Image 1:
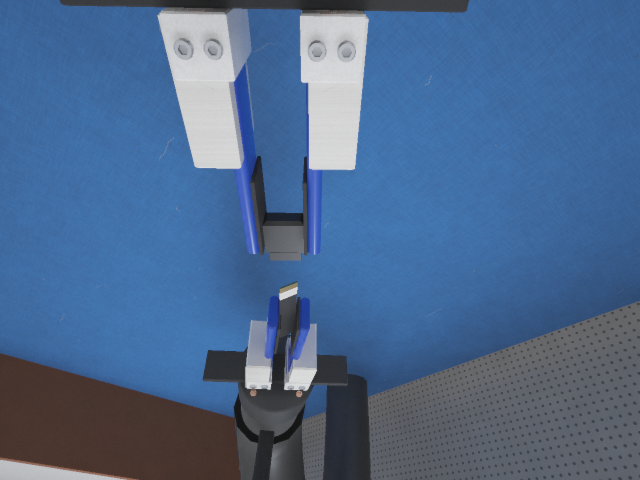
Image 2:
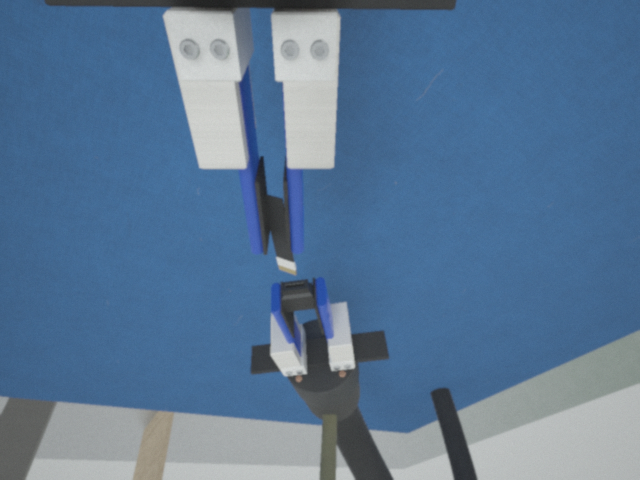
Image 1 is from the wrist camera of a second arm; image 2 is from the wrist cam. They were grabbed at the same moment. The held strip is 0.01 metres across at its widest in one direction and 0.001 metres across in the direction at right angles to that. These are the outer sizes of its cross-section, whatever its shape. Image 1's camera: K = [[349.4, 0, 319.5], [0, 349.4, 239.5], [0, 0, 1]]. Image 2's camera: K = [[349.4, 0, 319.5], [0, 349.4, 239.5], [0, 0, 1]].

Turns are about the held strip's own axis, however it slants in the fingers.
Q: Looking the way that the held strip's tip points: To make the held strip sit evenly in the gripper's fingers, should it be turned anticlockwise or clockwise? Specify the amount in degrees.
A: Anticlockwise, 27 deg
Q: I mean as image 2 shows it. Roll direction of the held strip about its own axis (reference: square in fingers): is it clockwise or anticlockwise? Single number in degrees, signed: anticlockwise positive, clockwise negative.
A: -27
